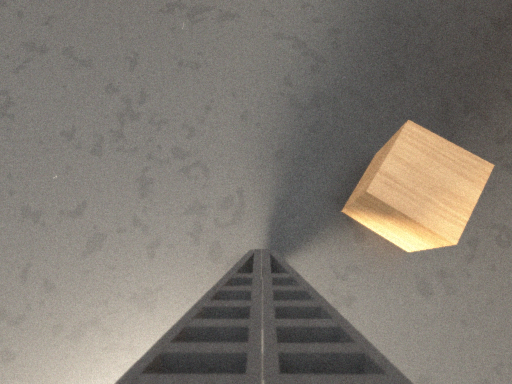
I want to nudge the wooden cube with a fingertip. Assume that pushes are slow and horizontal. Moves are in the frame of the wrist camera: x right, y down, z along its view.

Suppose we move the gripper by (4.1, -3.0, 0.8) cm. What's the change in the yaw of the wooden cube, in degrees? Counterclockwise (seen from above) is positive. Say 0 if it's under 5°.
-18

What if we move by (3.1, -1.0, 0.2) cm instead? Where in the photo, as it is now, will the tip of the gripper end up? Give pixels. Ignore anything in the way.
(340, 240)

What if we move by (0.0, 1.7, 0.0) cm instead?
(261, 311)

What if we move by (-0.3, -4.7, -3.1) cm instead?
(253, 128)
